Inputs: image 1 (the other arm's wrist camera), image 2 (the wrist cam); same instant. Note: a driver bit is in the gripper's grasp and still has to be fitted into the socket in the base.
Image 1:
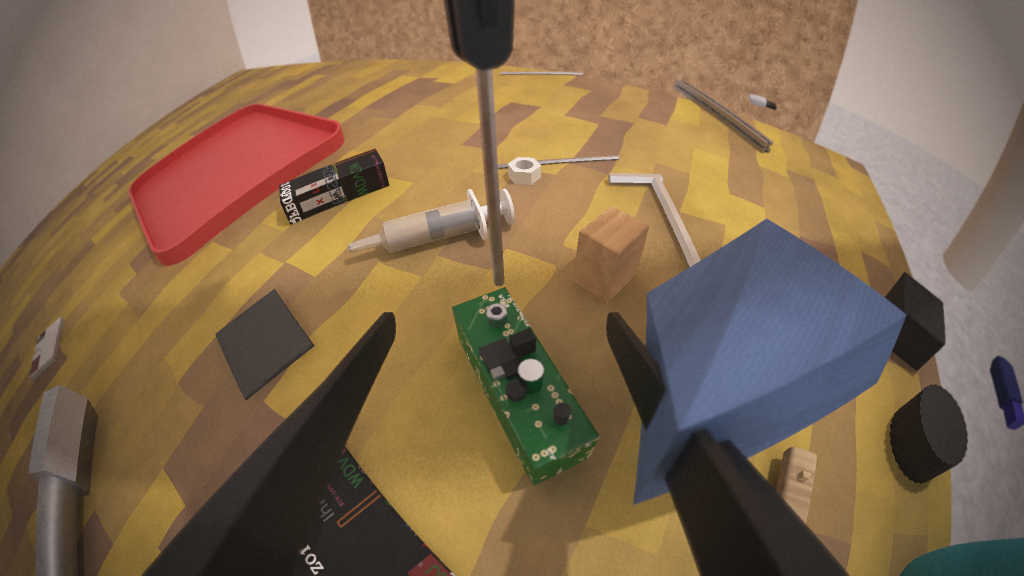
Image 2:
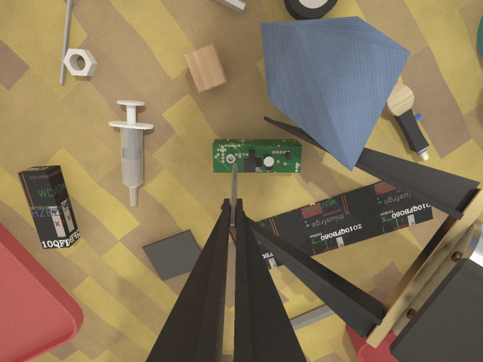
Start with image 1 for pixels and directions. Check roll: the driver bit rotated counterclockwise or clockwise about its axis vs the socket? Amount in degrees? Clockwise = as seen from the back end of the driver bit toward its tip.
Unclear from this view: probably between 4° clockwise and 26° counterclockwise. I'd look again from closer, or from another side.
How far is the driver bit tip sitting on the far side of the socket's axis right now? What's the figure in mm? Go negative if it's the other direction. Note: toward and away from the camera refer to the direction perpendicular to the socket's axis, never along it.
-3
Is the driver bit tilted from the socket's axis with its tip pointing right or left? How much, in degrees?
0°
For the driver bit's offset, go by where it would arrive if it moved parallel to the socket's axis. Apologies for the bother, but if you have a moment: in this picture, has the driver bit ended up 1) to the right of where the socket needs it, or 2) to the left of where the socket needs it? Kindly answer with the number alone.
1
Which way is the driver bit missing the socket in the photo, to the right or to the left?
It's missing it to the right.
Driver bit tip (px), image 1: (499, 283)
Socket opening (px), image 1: (496, 310)
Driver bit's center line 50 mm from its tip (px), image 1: (486, 111)
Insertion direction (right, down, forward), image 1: [0.03, 0.66, 0.75]
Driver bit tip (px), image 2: (235, 164)
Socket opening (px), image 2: (230, 158)
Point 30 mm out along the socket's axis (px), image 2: (229, 172)
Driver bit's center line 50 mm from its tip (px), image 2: (233, 195)
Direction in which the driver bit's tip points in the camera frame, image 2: [-0.01, -0.33, 0.94]
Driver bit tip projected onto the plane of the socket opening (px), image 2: (235, 158)
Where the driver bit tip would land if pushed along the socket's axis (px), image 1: (501, 317)
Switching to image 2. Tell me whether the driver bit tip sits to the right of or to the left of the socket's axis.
Right
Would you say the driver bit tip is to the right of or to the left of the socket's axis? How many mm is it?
Right, 3 mm
